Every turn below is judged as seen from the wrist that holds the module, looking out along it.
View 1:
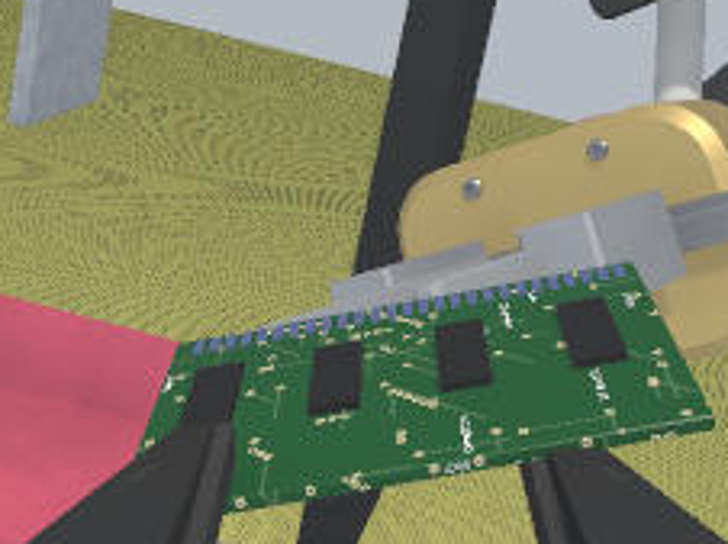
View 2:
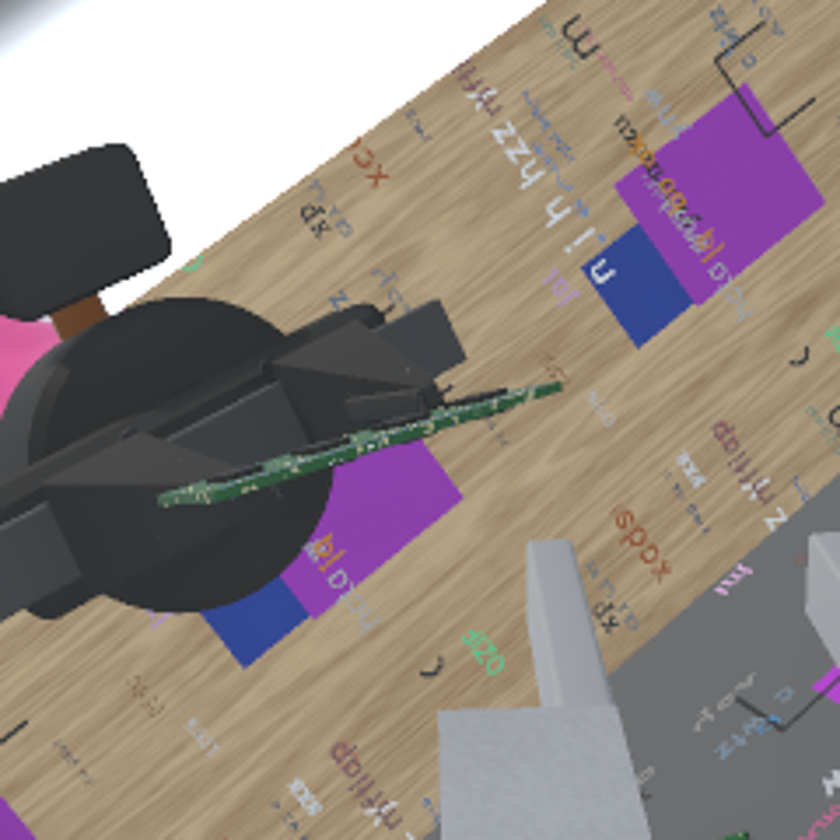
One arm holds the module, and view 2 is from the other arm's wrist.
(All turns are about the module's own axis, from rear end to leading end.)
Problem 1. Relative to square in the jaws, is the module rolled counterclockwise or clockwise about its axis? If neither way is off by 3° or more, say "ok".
Counterclockwise
